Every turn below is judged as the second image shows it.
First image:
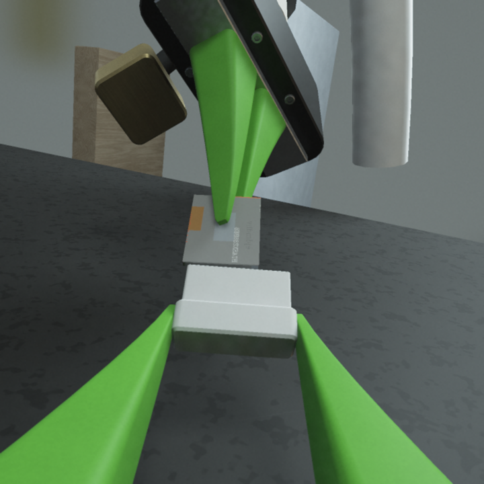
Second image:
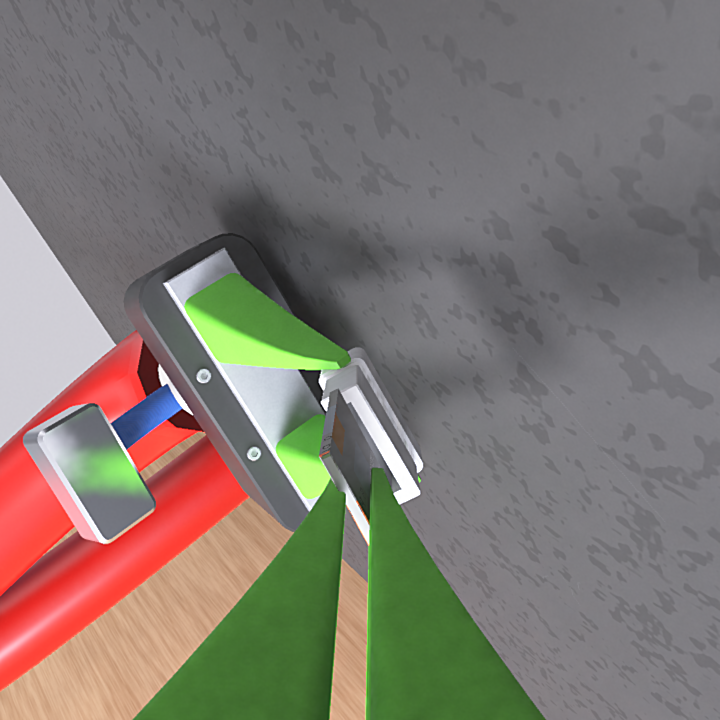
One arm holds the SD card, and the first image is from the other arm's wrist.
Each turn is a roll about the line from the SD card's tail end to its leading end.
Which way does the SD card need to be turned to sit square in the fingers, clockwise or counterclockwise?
Clockwise
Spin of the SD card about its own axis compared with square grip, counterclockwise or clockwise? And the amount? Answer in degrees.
30° counterclockwise
